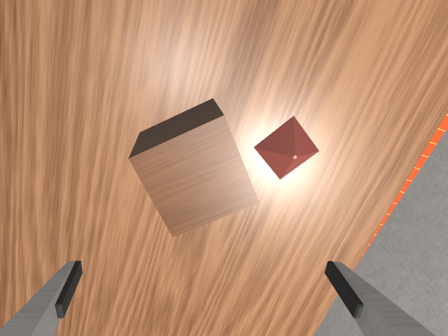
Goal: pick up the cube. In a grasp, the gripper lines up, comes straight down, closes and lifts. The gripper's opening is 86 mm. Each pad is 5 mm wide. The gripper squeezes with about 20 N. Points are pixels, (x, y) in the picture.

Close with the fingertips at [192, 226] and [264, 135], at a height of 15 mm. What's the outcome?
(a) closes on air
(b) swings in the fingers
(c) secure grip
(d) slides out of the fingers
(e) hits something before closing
d
